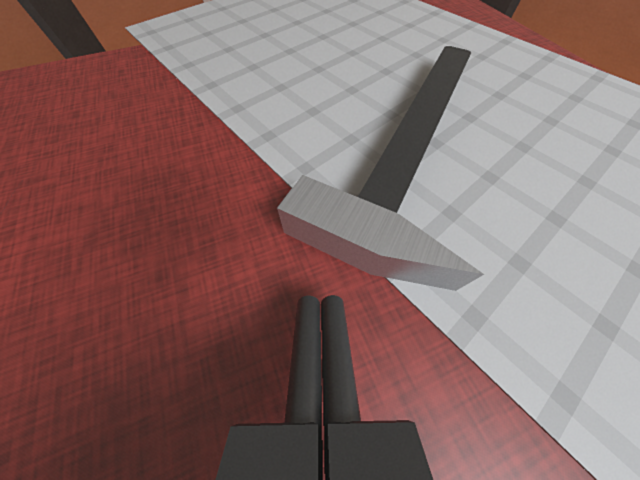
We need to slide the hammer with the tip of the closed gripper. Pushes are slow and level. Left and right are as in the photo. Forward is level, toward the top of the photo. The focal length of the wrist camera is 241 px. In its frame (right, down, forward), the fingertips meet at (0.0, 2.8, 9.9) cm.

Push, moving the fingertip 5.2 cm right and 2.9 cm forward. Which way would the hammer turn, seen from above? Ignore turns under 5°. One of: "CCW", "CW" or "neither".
CCW
